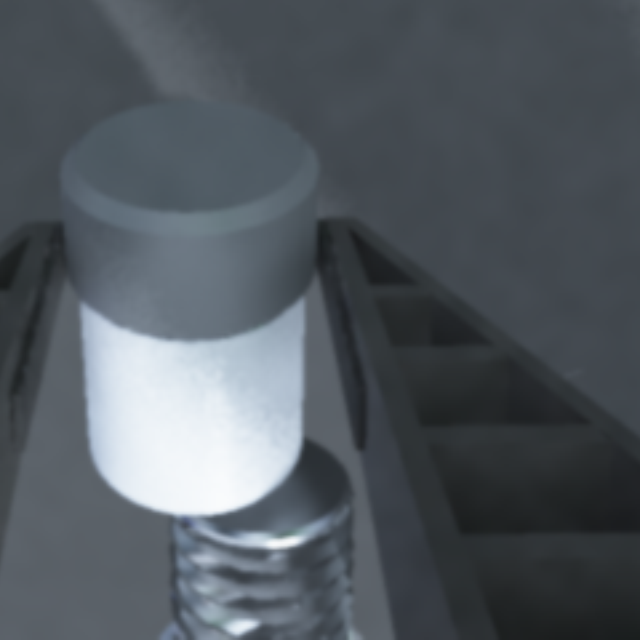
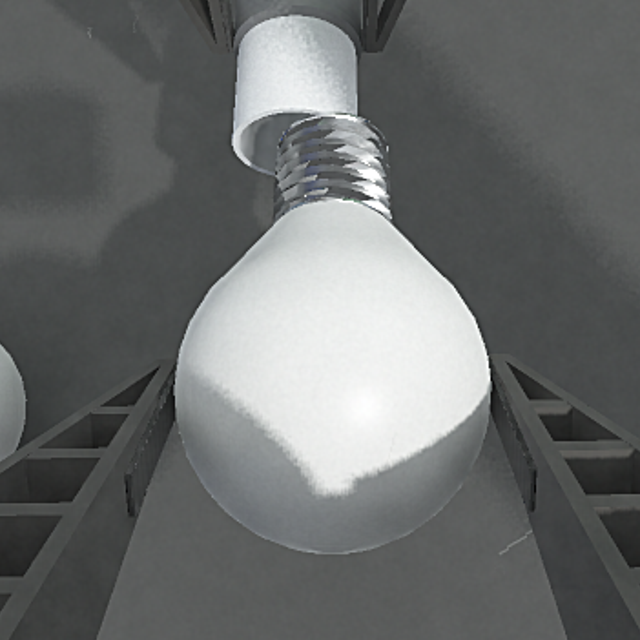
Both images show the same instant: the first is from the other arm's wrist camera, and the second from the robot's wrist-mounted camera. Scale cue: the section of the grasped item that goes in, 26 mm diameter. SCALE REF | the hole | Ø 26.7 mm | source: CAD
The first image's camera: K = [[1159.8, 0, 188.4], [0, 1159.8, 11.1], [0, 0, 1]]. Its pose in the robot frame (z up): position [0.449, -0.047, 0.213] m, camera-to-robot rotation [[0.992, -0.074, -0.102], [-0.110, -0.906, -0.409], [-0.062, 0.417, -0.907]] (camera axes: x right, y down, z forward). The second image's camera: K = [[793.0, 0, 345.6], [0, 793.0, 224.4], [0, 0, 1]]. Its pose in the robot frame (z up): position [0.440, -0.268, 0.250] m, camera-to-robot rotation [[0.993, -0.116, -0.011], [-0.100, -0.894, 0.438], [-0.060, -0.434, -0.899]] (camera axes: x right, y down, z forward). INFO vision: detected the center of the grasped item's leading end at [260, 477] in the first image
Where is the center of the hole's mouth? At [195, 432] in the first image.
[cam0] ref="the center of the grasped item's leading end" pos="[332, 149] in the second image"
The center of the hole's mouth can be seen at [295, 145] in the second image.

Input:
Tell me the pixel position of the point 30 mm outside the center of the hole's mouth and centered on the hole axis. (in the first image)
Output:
[199, 589]
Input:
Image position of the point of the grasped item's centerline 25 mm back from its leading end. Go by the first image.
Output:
[261, 632]
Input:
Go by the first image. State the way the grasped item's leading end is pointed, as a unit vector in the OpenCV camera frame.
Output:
[-0.02, -0.98, -0.22]
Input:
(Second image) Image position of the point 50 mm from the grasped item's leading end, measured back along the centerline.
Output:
[333, 340]
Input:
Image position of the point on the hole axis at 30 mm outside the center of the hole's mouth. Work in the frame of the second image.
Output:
[292, 259]
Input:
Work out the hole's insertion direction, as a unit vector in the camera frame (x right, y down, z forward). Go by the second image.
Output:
[-0.01, -0.88, 0.47]
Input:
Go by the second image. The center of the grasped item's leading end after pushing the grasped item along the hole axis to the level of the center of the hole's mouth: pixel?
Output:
[332, 134]
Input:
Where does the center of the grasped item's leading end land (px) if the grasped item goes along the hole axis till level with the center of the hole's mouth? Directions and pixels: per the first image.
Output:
[260, 454]
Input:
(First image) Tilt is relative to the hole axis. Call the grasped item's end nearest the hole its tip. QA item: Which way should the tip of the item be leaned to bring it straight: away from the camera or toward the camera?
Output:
The tip should be leaned 9° toward the camera.
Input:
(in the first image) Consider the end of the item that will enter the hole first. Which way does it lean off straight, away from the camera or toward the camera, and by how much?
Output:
Away from the camera, 9°
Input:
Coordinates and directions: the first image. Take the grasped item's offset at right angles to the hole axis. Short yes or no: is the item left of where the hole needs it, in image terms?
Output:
No
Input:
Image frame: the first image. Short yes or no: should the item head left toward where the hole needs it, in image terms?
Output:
Yes
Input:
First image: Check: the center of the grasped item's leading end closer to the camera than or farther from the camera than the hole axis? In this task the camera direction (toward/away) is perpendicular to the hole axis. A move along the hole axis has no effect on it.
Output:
Closer
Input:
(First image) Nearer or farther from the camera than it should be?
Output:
nearer
